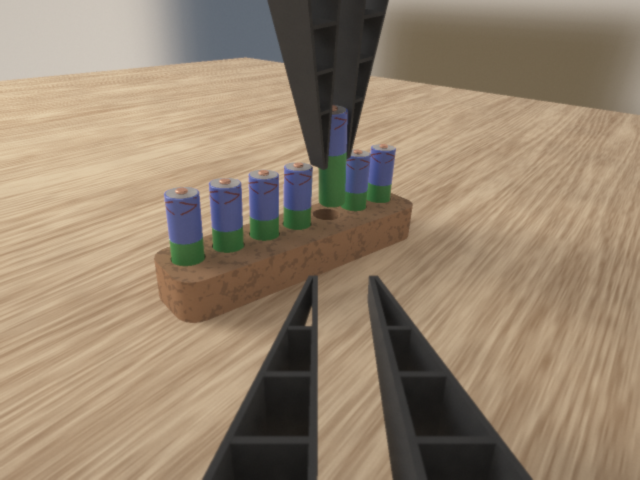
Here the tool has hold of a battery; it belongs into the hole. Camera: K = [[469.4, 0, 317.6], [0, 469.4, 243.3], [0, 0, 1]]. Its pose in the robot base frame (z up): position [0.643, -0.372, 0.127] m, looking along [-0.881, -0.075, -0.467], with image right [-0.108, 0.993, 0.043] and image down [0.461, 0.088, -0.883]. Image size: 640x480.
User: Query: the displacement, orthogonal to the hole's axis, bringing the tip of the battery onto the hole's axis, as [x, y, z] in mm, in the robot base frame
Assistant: [-2.1, -2.7, 0.0]
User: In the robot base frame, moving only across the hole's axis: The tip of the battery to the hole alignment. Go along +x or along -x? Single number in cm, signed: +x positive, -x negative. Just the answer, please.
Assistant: -0.21
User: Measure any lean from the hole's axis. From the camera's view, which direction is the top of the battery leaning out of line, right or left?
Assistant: Left
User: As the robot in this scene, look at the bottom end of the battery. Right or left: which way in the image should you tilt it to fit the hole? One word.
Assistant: left
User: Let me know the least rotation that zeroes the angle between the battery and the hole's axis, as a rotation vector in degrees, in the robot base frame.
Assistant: [-2, -7, 0]
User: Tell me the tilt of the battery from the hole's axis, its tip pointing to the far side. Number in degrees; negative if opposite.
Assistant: +7
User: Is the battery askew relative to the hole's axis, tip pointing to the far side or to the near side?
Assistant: Far side
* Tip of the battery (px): (331, 201)
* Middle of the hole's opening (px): (326, 214)
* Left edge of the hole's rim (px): (312, 213)
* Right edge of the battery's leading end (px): (345, 201)
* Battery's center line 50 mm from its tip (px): (332, 109)
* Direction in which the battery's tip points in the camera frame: [0.01, 0.82, 0.57]
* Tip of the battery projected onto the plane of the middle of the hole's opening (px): (331, 216)
